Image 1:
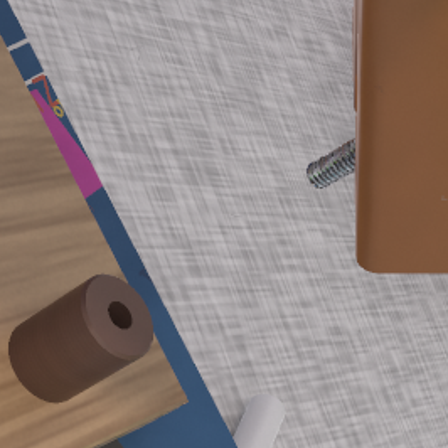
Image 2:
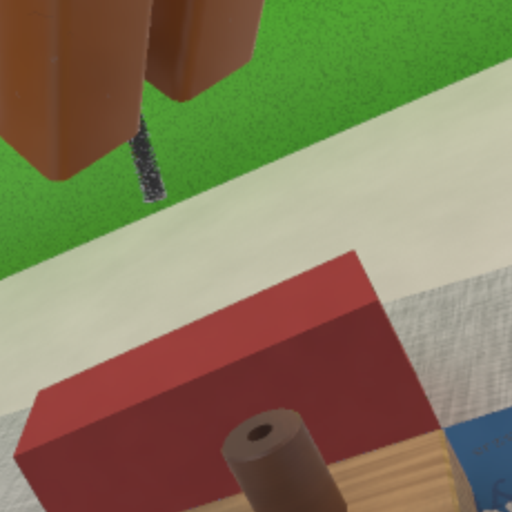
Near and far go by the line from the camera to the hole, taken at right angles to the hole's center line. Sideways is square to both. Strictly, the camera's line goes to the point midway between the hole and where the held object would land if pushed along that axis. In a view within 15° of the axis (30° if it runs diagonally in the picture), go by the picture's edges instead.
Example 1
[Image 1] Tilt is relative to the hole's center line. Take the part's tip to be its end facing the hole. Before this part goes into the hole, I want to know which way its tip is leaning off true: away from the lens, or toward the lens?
Away from the lens
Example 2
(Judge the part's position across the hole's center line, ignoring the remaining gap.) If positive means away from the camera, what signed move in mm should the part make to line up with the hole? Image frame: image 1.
+3 mm
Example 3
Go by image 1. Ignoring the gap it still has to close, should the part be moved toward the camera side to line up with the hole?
No
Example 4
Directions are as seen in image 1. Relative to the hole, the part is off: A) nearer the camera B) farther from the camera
A
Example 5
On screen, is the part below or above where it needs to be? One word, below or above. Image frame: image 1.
above
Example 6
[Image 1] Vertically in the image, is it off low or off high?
High
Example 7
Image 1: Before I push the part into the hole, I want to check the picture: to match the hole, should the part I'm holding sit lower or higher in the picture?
lower
